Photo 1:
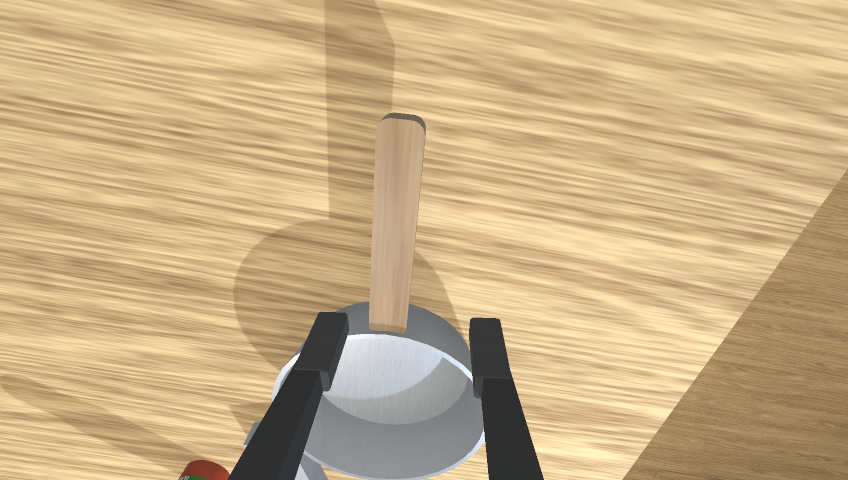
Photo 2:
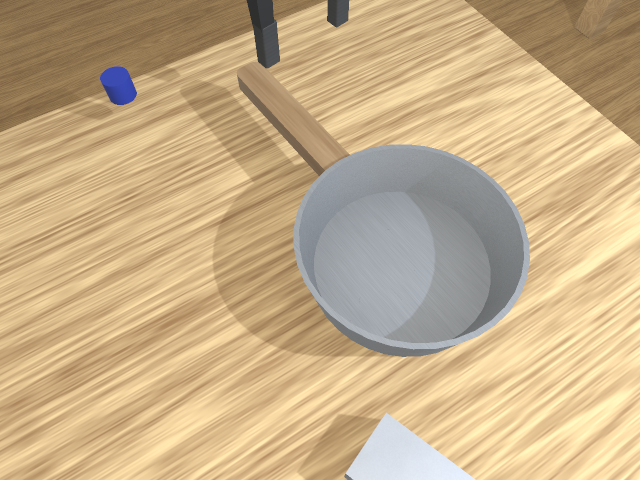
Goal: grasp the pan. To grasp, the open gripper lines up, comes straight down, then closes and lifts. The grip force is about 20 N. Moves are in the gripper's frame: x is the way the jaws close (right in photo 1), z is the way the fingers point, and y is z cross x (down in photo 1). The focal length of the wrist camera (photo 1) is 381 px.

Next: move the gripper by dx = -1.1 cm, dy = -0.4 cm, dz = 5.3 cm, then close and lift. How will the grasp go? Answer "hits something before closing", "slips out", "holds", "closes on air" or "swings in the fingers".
closes on air

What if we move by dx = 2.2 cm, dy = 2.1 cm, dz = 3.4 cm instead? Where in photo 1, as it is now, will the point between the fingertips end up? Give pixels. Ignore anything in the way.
(461, 312)

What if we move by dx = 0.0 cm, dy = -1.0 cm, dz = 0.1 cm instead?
(408, 301)

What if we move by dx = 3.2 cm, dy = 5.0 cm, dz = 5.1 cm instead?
(474, 334)

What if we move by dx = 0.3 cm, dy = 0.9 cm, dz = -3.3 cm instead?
(408, 415)

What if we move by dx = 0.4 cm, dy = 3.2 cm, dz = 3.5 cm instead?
(422, 327)

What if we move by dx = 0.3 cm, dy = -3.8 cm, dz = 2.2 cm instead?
(420, 210)

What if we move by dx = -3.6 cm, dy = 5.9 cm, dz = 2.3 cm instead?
(342, 382)

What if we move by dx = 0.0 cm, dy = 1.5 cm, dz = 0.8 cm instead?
(410, 339)
